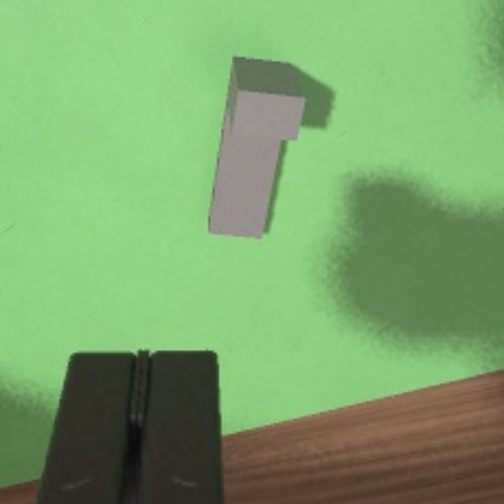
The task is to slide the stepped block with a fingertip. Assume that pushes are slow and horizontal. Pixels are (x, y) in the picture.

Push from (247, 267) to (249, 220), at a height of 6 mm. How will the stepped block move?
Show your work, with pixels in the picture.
In the picture, it goes mostly up.
The center of mass is at (254, 133). Projected to the push's height, it's at (252, 126).
The push's line passes through the center of mass.
Pushing up, through the center of mass, slides it with almost no turn.
Answer: It slides along with almost no turn.
